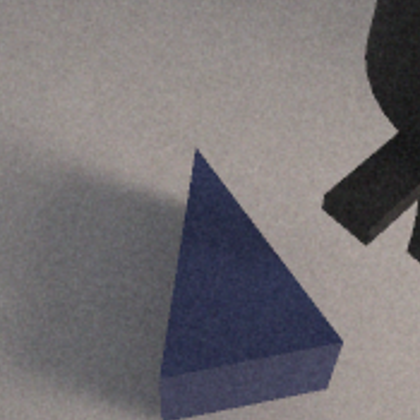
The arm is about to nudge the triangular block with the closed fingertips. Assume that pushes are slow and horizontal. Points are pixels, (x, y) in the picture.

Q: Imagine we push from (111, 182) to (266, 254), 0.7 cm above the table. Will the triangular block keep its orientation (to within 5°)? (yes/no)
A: no
